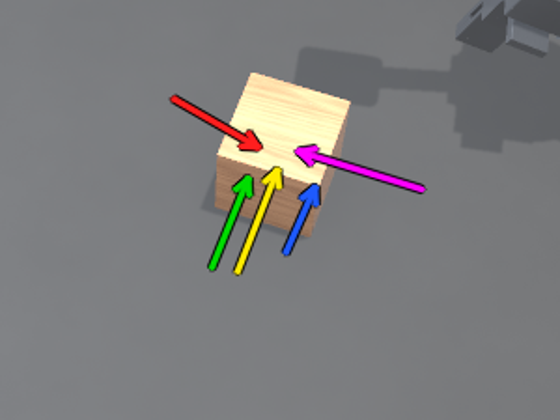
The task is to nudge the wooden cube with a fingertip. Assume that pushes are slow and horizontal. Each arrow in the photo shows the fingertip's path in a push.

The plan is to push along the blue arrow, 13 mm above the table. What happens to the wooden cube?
It slides, and turns counterclockwise by about 45° (seen from above).
